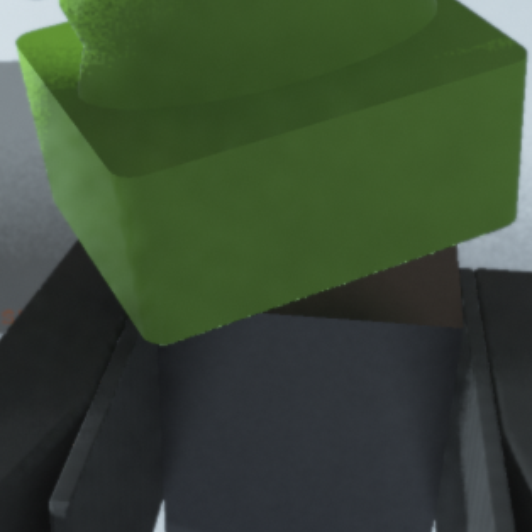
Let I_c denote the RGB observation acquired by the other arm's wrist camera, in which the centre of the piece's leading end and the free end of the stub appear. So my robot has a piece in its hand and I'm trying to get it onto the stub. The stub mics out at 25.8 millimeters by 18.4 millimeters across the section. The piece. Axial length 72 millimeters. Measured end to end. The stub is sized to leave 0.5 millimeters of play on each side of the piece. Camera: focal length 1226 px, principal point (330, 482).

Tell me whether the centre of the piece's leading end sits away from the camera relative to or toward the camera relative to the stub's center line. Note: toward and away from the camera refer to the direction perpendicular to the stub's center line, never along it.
toward
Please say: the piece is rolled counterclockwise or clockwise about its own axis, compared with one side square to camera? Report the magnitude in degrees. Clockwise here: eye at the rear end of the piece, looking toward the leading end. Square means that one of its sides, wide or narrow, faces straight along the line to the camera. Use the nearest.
counterclockwise, 22°
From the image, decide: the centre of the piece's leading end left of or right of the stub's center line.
left
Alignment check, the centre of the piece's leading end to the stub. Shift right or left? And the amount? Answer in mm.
right, 3.3 mm
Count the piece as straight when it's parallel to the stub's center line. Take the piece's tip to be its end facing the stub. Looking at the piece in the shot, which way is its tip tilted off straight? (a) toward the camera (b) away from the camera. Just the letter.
b
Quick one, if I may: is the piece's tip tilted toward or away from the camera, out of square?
Away
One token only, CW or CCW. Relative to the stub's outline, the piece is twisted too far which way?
CCW
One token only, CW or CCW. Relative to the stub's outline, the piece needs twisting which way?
CW
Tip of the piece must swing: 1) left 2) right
1
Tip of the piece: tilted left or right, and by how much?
Right by 6°
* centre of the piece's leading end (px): (279, 208)
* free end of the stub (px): (315, 261)
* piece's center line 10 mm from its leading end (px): (268, 95)
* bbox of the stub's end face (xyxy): [155, 202, 463, 328]
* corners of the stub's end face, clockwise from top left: (185, 202), (456, 222), (463, 328), (155, 305)
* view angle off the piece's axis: 57°
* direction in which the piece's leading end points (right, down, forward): [0.05, 0.70, 0.71]
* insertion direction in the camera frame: [-0.06, 0.76, 0.65]
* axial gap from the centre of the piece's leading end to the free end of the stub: 7.6 mm
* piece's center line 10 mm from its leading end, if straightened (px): (283, 90)
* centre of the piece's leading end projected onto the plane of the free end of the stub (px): (276, 288)
